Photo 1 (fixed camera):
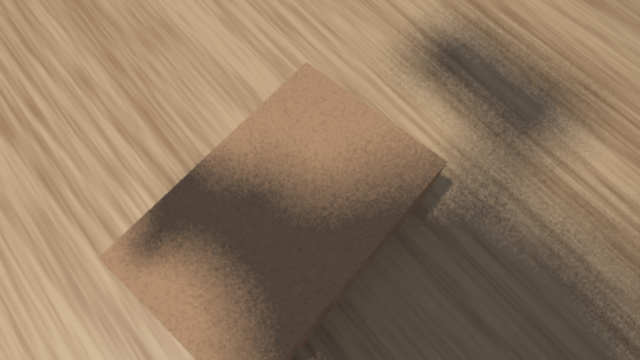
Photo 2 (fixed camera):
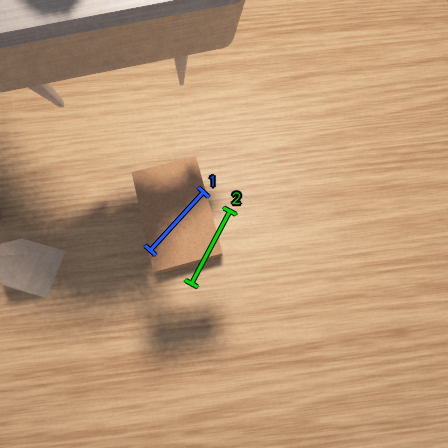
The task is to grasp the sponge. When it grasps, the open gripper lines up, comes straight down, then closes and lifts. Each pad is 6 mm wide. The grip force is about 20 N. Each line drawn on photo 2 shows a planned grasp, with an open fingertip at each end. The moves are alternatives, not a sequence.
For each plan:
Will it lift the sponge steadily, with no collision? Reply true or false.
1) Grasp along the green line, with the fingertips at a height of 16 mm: false
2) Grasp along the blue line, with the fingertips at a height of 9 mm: false
